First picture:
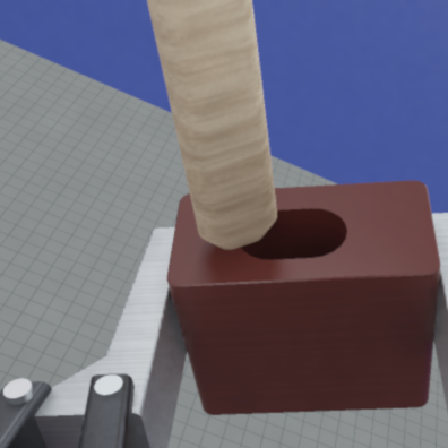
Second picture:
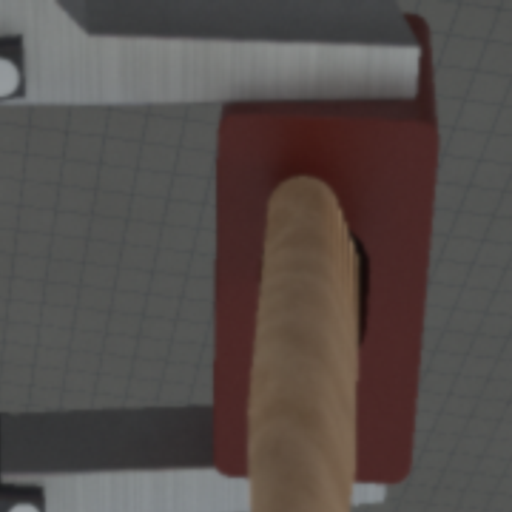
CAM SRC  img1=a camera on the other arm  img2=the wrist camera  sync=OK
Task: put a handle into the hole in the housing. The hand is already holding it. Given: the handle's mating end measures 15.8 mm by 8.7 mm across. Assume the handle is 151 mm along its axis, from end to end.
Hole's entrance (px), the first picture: x=292, y=233
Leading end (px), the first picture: x=240, y=237
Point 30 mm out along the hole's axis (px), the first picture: x=278, y=100
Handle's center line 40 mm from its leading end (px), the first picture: x=208, y=49
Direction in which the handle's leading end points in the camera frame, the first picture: [0.08, 0.68, 0.73]
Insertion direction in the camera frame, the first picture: [0.08, 0.68, 0.73]
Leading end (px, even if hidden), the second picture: x=313, y=223
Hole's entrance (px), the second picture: x=313, y=297
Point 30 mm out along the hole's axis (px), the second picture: x=308, y=405
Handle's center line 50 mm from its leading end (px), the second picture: x=303, y=408
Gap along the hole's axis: 0.1 mm
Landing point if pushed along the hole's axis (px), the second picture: x=313, y=222
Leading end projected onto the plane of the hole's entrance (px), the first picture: x=240, y=237
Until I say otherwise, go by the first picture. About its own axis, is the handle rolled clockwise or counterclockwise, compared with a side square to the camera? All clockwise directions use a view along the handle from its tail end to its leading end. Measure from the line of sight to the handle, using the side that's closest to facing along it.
Counterclockwise
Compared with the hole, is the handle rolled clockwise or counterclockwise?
Counterclockwise
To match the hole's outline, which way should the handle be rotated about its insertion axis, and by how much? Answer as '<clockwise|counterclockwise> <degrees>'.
clockwise 23
